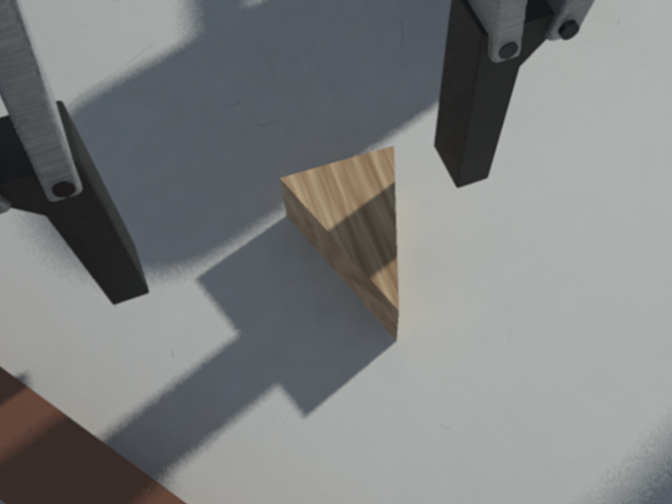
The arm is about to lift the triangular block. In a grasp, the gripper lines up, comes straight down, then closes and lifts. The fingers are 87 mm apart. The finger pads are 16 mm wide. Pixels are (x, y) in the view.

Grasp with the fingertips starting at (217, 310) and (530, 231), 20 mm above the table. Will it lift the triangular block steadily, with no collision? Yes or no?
No
